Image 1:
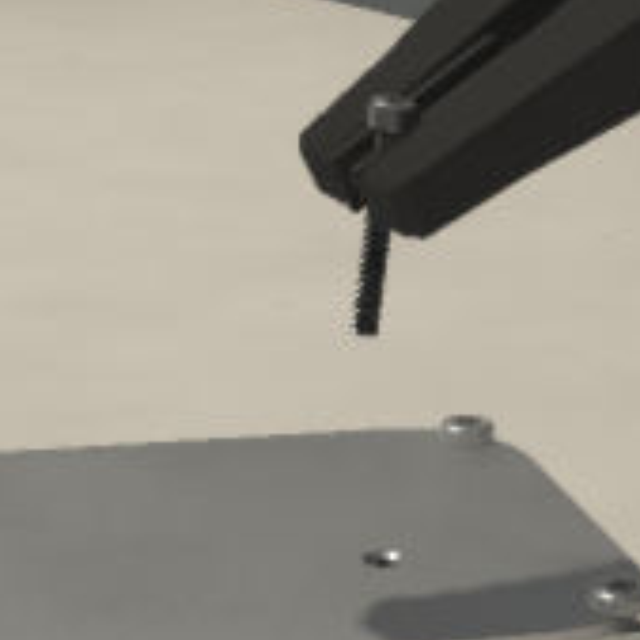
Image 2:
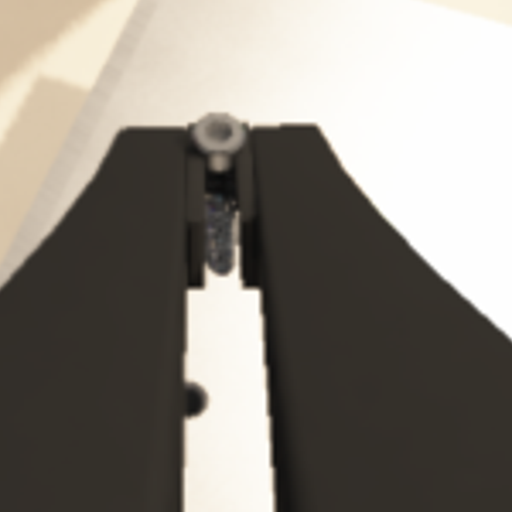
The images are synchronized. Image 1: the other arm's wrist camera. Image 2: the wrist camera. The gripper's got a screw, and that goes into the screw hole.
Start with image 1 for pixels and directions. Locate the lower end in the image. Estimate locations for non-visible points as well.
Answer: x=363, y=333
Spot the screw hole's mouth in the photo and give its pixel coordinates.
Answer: x=381, y=558
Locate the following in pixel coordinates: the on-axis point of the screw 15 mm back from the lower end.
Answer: x=383, y=186
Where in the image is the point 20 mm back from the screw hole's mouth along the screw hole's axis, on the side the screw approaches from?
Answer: x=383, y=373
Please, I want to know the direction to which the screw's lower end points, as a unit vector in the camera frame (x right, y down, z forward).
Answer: [-0.16, 0.89, 0.43]
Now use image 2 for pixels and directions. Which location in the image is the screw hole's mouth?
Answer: x=188, y=399
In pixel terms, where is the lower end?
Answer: x=222, y=264
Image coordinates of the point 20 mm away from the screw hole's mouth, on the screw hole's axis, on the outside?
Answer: x=202, y=297
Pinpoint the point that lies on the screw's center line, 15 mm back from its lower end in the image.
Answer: x=220, y=182
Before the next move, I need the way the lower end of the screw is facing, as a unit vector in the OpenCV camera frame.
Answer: [0.04, 0.68, 0.73]
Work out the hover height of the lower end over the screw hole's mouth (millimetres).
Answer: 24 mm
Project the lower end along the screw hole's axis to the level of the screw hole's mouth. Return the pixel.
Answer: x=203, y=389
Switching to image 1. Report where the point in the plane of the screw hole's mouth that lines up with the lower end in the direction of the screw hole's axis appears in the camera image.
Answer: x=362, y=556
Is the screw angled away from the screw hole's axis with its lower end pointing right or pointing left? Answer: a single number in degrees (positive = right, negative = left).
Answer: -7
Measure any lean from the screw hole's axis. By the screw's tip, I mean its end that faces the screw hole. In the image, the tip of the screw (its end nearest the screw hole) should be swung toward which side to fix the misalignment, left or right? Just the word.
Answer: right
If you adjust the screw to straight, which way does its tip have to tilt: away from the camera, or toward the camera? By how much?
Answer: Toward the camera, 2 degrees
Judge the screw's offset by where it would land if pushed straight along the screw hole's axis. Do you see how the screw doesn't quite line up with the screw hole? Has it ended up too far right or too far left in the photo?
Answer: It's ended up too far left.
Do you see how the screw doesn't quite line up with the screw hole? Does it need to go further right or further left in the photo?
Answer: It needs to go further right.
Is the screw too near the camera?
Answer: No
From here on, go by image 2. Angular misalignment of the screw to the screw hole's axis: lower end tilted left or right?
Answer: Right
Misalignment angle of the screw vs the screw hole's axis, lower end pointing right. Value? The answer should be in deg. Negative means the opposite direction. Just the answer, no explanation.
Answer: 5
